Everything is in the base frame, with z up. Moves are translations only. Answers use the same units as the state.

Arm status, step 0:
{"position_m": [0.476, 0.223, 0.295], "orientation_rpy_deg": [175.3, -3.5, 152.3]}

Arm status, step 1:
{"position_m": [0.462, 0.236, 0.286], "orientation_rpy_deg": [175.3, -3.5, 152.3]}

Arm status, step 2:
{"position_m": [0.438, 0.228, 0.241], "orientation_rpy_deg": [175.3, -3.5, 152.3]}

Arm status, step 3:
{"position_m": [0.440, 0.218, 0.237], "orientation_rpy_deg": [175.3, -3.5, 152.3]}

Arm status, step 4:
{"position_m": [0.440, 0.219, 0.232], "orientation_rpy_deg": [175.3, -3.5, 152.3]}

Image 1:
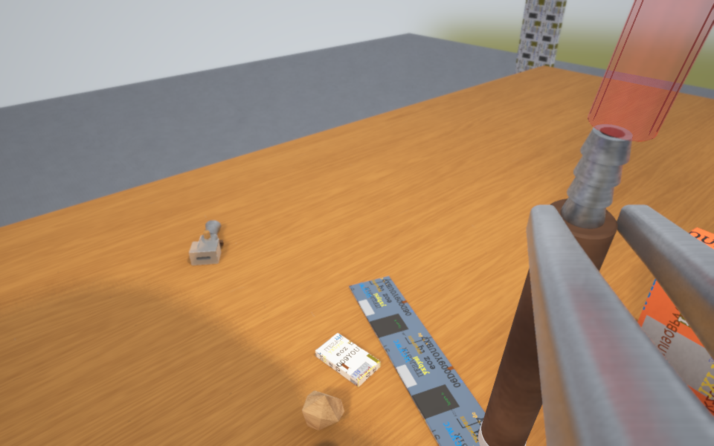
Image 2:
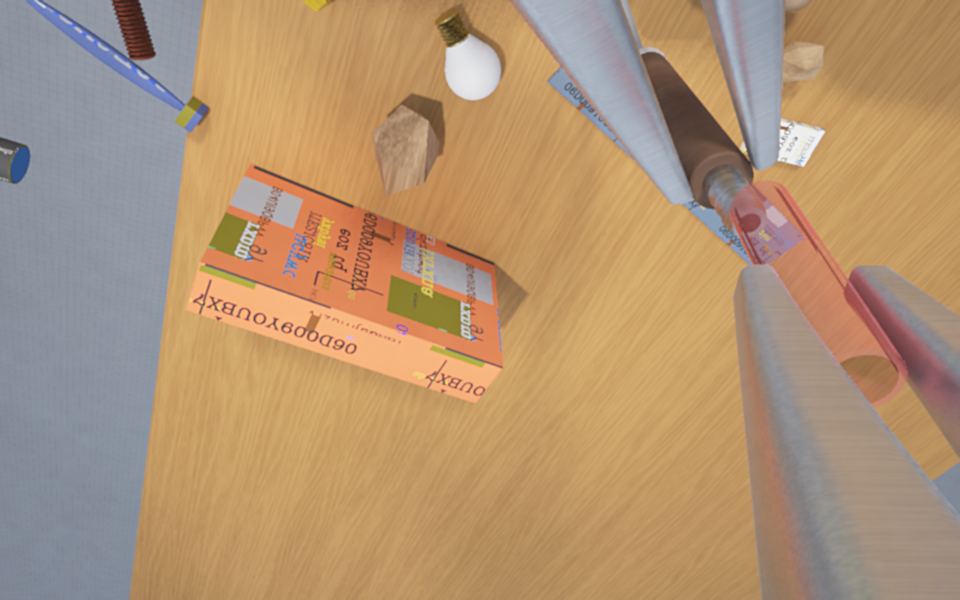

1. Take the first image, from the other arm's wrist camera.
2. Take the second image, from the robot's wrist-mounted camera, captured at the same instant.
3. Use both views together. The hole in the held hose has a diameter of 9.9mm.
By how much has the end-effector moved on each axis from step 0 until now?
[-0.036, -0.004, -0.063]
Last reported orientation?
[175.3, -3.5, 152.3]
